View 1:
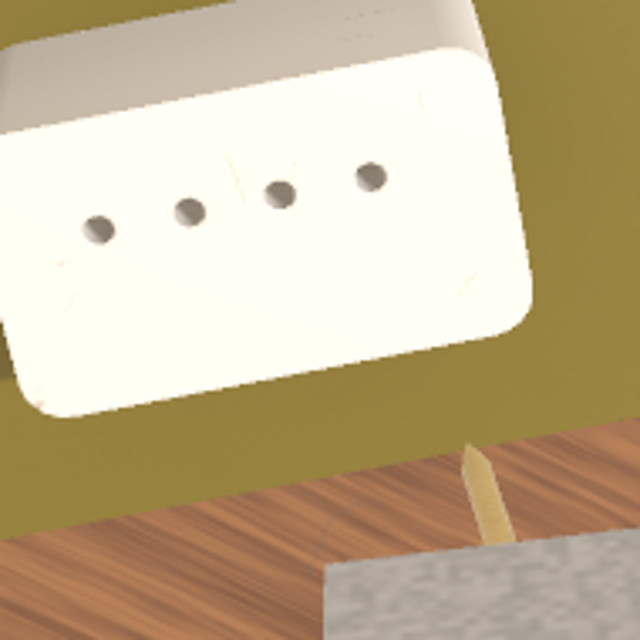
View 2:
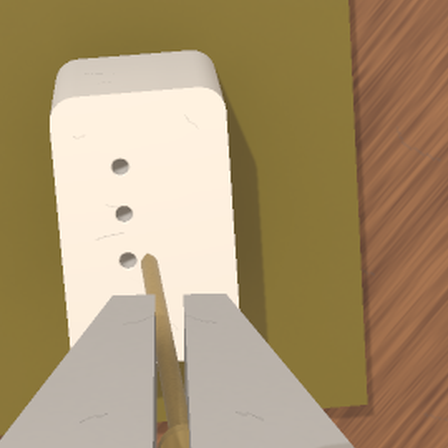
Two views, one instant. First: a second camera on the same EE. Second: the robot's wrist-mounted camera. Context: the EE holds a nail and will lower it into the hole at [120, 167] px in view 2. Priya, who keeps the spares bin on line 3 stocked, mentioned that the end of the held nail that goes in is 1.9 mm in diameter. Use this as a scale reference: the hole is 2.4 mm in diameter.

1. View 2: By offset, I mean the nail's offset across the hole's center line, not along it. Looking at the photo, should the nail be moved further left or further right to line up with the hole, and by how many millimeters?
Further left, 3.1 mm

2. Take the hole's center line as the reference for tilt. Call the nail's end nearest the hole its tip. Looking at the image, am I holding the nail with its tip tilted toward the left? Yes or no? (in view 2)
Yes

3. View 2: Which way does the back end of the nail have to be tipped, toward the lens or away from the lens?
Away from the lens

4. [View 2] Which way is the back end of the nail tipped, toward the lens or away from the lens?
Toward the lens

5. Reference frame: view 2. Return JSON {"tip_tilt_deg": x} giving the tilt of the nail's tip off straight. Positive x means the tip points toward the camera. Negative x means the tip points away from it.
{"tip_tilt_deg": -4}

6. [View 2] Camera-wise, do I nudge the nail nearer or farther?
farther
